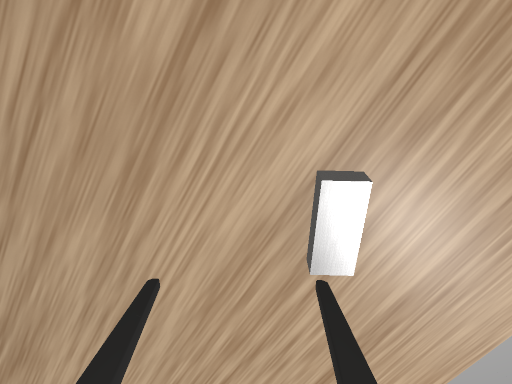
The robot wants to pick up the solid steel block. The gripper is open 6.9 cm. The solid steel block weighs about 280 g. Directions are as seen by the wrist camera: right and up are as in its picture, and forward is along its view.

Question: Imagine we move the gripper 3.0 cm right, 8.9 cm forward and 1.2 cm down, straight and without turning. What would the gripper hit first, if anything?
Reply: The solid steel block

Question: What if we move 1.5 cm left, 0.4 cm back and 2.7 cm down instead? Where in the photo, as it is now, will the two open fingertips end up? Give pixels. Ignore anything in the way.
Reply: (120, 349) and (281, 351)

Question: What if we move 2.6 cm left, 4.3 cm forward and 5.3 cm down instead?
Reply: (139, 351) and (256, 352)
